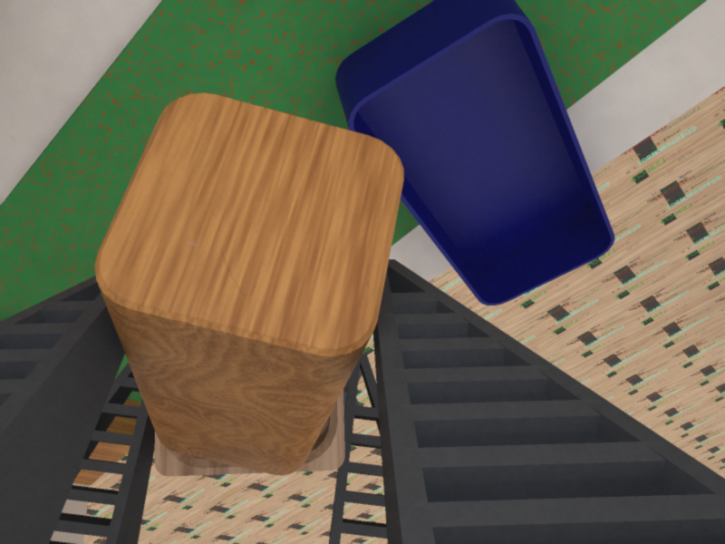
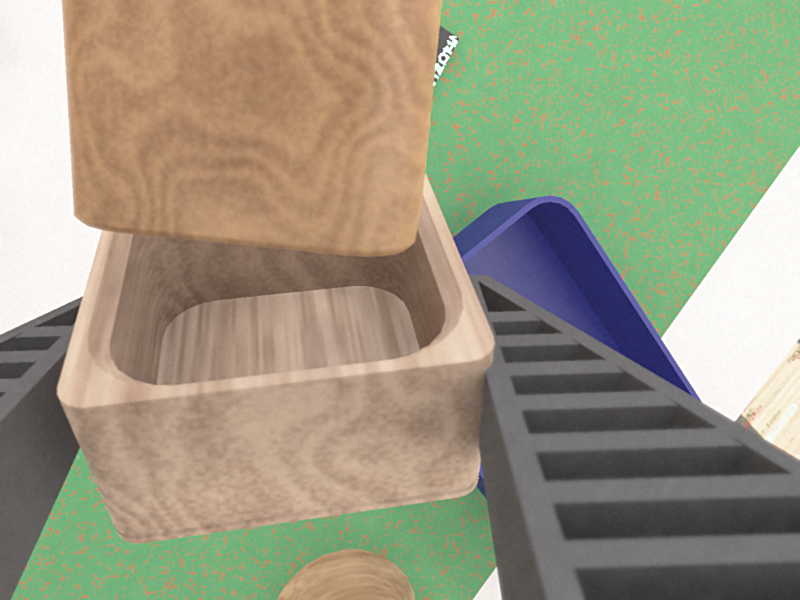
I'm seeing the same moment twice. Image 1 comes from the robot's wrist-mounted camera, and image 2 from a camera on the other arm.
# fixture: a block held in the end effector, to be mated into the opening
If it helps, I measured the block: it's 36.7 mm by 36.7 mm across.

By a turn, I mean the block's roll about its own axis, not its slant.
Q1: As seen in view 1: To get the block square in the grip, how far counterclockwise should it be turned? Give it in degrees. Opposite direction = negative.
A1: 12
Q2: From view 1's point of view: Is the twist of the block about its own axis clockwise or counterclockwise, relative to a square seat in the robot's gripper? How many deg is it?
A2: Clockwise, 12 deg
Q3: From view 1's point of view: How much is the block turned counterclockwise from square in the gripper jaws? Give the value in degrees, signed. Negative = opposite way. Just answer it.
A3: -12
